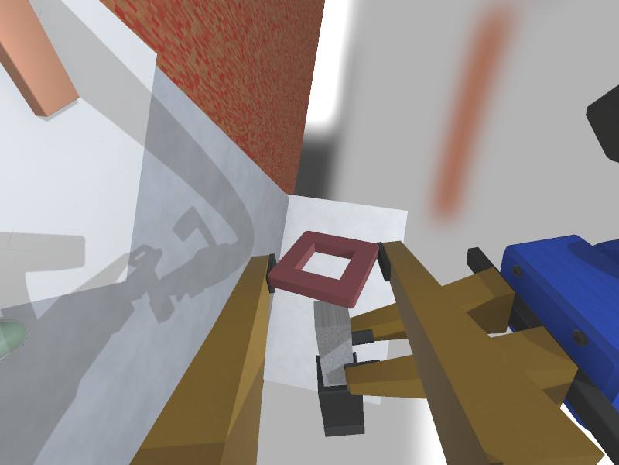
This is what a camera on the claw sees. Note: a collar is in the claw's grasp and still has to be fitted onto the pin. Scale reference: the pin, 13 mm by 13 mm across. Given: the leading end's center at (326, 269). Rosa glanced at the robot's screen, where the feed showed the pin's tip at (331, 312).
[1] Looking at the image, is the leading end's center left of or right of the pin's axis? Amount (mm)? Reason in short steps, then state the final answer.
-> Leading end at (326, 269), pin at (331, 312)
Gap along the axis ≈ 19.4 mm
Pushed straight on, it lands at (330, 308)
Its miss has a component of 0.0 px left
Scale that way ≈ 2.64 px/mm
Offset = 0.0 / 2.64 = 0.0 mm
Final answer: 0.0 mm
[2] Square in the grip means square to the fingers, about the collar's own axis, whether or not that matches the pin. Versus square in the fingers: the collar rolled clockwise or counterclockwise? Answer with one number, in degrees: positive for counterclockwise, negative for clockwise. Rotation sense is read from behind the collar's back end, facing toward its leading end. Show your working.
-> Across its leading end, its midline runs from (289, 260) to (367, 279)
Square in the fingers, that would run from (284, 272) to (368, 266)
So it's rolled about 27° clockwise
Final answer: -27
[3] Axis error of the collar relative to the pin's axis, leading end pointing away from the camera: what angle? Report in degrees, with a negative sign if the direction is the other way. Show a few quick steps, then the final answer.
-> If it were straight, the collar would be seen about 51° from end-on
It's seen about 51° from end-on
Its back end leans 51 - 51 = 0°
Final answer: 0
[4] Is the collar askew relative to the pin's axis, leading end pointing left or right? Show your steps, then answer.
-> Leading end at (326, 269)
10 mm back along its center line: (324, 245)
If it were straight, that would be at (323, 245)
The difference has a component of 1.1 px right
At about 3.03 px/mm, that's 1.1 / 3.03 = 0.4 mm
Its back end leans asin(0.4 / 10) = 2° that way, so its leading end points left
Final answer: Left
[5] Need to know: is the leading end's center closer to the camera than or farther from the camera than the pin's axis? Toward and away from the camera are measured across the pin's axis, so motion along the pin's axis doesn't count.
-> Farther
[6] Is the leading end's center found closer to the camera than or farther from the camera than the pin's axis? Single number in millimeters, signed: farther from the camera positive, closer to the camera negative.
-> +1.9
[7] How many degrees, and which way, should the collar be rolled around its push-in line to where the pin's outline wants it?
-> 27° counterclockwise.
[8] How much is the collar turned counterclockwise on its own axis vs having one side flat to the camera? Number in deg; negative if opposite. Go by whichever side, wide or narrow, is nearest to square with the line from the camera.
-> -25
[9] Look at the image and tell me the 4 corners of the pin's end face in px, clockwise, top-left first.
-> (313, 301), (346, 298), (350, 324), (314, 327)
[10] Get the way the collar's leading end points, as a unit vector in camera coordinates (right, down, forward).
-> [0.08, 0.84, 0.53]
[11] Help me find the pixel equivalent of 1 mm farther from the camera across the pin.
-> 2.0
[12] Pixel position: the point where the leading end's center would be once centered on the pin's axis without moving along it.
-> (326, 272)
